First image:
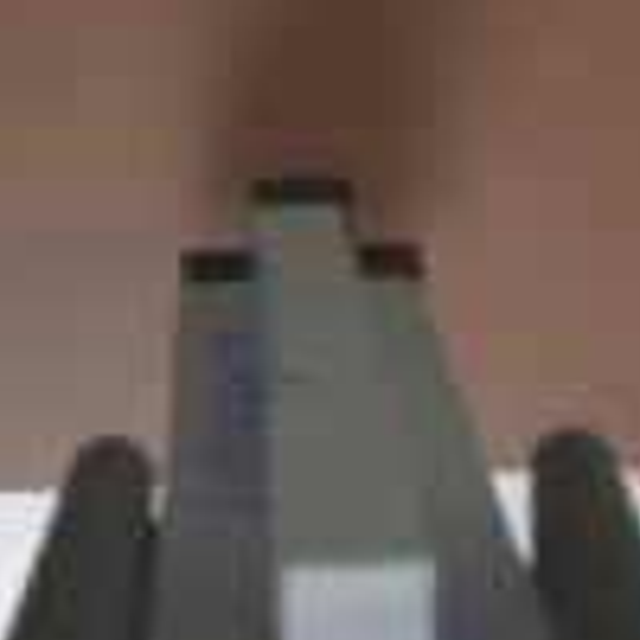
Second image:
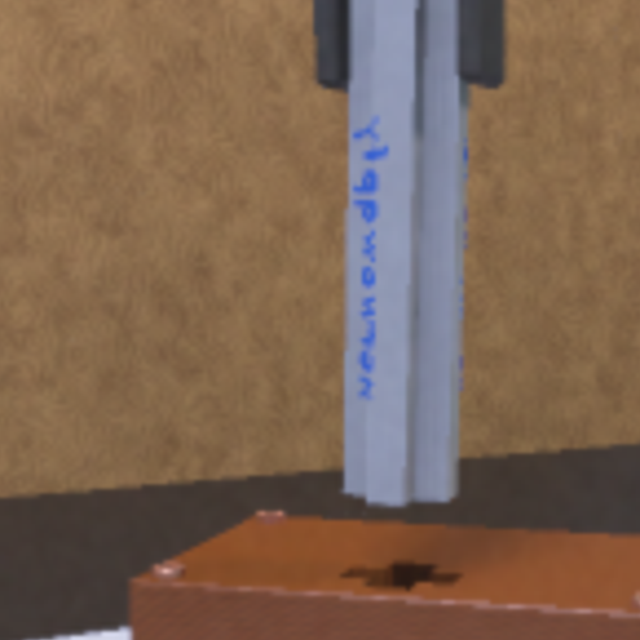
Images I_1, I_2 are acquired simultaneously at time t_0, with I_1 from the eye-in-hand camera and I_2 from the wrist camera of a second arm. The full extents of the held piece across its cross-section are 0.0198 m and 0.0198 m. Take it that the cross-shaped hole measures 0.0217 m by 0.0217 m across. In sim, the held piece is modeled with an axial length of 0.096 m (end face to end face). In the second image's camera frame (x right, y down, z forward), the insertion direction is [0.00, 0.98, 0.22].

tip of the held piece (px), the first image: [298, 322]
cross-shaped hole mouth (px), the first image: [303, 296]
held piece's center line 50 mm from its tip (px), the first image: [322, 490]
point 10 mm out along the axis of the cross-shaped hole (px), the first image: [304, 320]
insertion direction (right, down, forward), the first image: [-0.04, -0.14, 0.99]
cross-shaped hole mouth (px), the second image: [401, 575]
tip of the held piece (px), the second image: [400, 496]
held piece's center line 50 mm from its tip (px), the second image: [406, 218]
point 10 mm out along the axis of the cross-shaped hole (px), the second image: [401, 522]
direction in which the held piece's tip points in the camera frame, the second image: [-0.03, 0.97, 0.22]
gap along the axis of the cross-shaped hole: 15 mm
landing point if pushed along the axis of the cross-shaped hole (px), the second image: [400, 574]
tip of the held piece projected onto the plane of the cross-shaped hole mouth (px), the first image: [297, 286]
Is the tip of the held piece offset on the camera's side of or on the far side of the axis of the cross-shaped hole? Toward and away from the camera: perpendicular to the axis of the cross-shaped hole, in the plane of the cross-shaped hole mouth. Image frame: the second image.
far side
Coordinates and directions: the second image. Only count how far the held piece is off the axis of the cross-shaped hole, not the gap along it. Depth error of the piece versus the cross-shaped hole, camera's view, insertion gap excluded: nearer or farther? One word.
farther
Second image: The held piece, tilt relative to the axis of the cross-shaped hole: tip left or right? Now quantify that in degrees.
left, 1°
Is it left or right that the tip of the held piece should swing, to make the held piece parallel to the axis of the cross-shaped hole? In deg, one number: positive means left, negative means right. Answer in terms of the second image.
-1
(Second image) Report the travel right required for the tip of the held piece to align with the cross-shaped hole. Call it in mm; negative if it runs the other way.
0
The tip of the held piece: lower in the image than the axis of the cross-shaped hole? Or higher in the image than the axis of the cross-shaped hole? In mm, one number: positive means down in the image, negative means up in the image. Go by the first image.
-1
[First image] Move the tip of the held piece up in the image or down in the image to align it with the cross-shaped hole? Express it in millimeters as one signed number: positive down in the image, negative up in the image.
1
